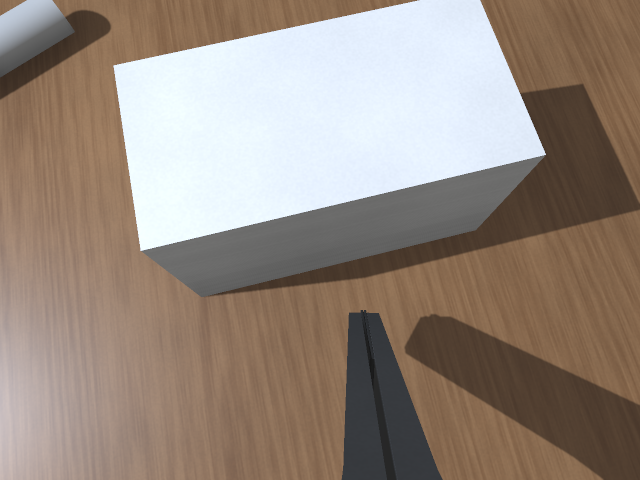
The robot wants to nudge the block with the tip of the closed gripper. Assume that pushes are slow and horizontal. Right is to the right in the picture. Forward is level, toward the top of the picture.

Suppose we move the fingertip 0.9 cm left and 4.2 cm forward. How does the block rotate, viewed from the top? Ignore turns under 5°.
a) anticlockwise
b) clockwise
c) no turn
c
